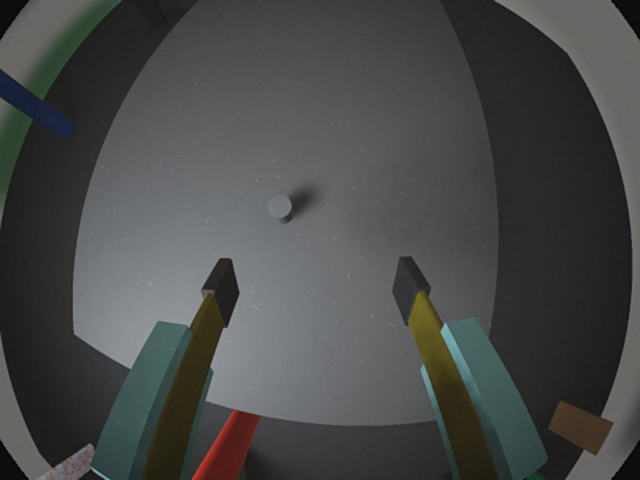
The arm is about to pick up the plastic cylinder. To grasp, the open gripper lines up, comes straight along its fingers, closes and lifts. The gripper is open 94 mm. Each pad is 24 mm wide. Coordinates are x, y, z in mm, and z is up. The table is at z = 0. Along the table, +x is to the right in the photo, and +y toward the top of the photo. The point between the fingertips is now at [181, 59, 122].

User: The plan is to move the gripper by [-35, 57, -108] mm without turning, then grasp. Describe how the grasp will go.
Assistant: It's held firmly, and lifts cleanly.

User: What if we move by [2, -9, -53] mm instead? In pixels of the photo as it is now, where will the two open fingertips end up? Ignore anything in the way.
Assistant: [259, 286] and [375, 285]

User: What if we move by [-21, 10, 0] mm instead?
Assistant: [206, 259] and [361, 258]

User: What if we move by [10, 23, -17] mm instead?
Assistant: [259, 241] and [399, 240]

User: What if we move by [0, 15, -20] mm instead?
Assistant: [246, 253] and [385, 252]
